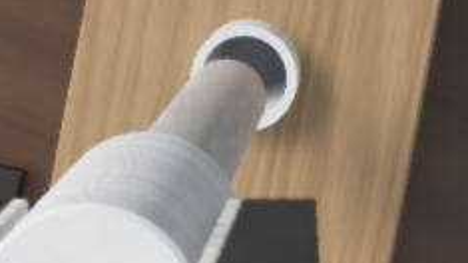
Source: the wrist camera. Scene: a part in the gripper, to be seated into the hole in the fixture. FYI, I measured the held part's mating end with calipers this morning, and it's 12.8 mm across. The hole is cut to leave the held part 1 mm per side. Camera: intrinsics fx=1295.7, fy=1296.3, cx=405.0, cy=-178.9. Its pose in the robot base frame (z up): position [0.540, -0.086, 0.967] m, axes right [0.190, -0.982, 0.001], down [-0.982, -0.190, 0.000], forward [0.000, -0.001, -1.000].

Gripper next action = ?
Move the part 1 mm right. Then guide it straight in.

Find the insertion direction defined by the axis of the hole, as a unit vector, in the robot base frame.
[0.00, 0.00, -1.00]

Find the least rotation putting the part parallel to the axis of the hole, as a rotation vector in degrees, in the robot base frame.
[0, 0, 0]
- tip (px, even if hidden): x=226, y=98
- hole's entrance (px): x=244, y=78
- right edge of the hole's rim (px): x=287, y=78
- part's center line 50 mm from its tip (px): x=170, y=188
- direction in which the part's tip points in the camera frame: [0.00, 0.00, 1.00]

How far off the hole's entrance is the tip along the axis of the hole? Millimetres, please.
Unclear when looking along the axis: roughly 13 to 37 mm. A side view would help.
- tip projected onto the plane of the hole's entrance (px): x=239, y=78
